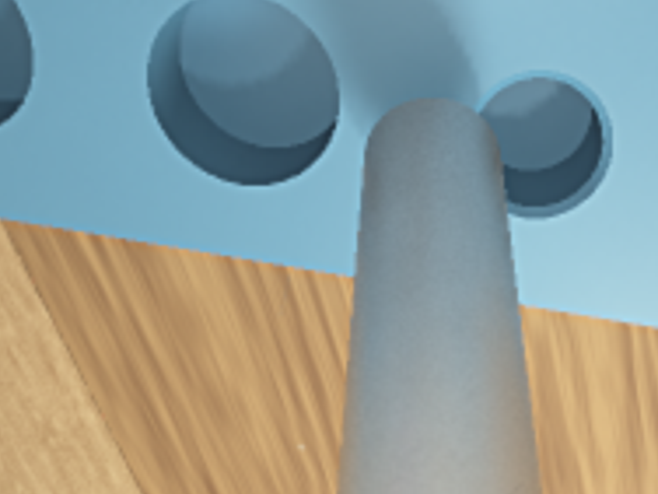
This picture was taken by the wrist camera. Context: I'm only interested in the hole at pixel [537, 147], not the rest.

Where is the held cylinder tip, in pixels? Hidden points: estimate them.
(432, 161)
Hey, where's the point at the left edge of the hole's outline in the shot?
(471, 149)
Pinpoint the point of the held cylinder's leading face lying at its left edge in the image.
(364, 165)
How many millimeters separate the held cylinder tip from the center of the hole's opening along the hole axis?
14.2 mm
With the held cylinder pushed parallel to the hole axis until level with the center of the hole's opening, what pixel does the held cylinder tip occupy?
(435, 139)
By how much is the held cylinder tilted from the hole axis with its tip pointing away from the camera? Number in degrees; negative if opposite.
-10.3
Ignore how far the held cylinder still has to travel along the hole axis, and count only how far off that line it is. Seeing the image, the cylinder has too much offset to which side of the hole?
The left
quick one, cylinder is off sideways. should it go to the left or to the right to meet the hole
to the right
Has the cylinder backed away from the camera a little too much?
No
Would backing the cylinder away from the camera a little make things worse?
No
